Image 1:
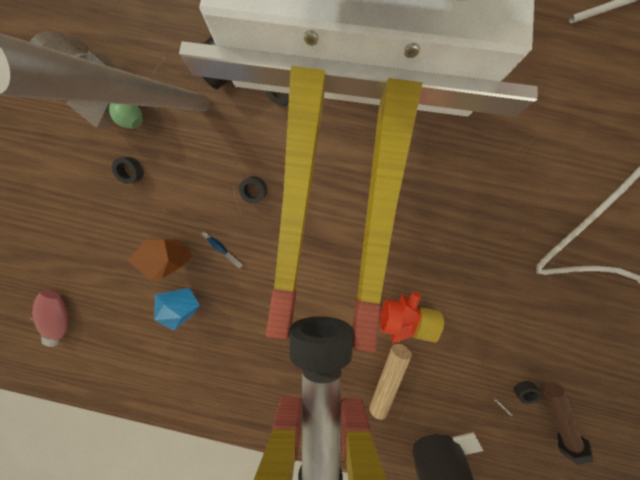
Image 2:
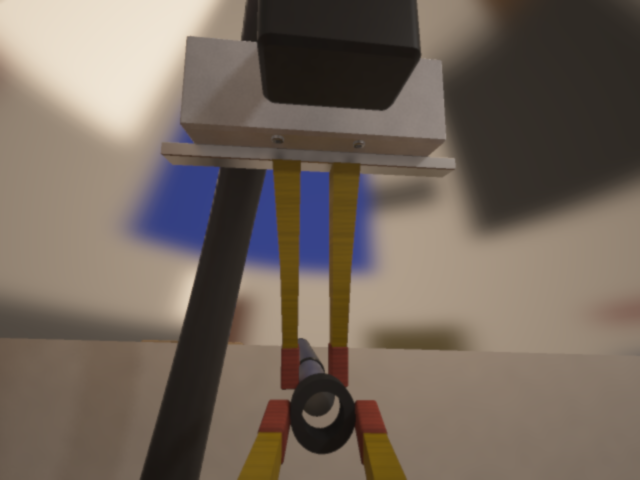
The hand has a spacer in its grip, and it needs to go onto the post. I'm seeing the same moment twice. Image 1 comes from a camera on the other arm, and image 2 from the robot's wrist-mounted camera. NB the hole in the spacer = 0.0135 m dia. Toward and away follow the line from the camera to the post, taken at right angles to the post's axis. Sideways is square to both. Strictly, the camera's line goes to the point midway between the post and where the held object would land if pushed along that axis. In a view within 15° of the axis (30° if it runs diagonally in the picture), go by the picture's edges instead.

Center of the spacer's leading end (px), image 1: (320, 354)
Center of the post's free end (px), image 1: (322, 371)
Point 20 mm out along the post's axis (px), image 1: (323, 313)
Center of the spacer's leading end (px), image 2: (320, 405)
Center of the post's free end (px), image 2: (317, 396)
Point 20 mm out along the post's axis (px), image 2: (324, 416)
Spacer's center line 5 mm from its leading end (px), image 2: (322, 410)
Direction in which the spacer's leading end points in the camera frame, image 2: [-0.11, 0.26, 0.96]
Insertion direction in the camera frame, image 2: [-0.11, 0.26, 0.96]
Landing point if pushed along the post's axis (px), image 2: (318, 401)
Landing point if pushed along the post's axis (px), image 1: (320, 368)
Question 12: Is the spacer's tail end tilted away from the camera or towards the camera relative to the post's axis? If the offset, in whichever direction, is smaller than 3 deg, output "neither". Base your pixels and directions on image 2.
neither
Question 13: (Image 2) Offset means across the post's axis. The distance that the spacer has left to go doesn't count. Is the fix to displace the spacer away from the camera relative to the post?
No
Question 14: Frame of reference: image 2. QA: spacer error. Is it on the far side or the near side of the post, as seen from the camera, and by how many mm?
Far side, 1.6 mm
